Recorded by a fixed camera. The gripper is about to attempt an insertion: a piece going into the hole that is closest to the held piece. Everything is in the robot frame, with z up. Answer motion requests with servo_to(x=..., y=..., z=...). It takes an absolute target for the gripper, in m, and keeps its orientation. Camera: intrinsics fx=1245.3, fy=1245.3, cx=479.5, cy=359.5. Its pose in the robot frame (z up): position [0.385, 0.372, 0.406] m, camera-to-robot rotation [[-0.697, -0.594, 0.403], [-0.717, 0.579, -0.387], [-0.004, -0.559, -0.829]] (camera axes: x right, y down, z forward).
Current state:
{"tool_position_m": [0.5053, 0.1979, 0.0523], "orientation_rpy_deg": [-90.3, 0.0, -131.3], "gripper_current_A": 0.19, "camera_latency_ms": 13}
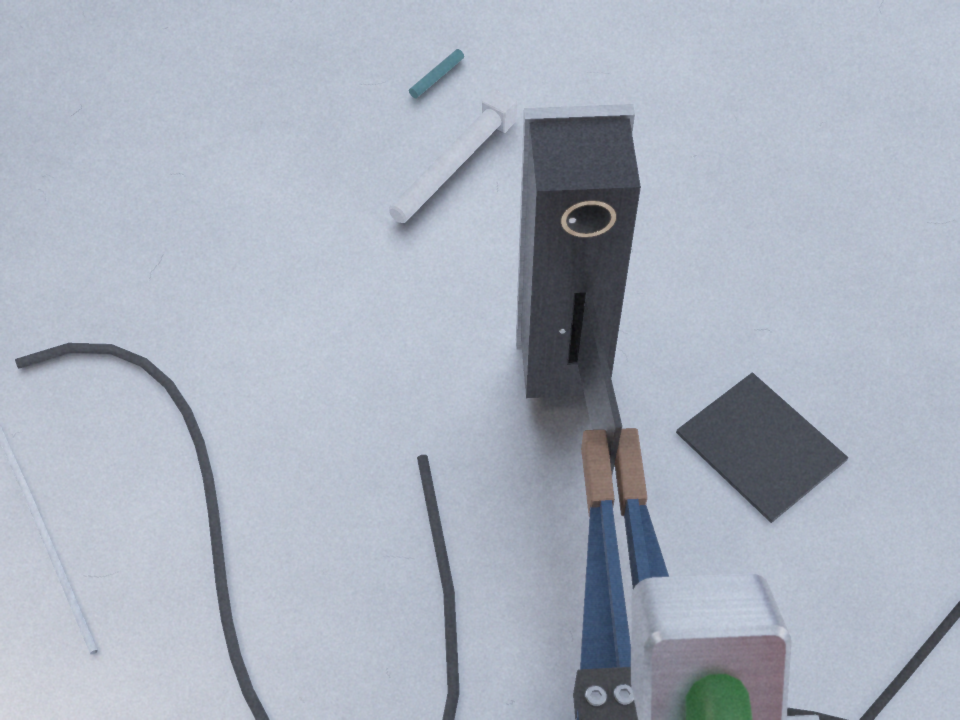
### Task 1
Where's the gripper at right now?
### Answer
[0.5053, 0.1979, 0.0523]

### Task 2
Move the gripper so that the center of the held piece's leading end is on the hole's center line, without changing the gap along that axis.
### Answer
servo_to(x=0.5068, y=0.1996, z=0.0499)

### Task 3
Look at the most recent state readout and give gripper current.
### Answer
0.19 A

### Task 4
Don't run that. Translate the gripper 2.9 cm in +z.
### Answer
servo_to(x=0.5053, y=0.1979, z=0.0813)
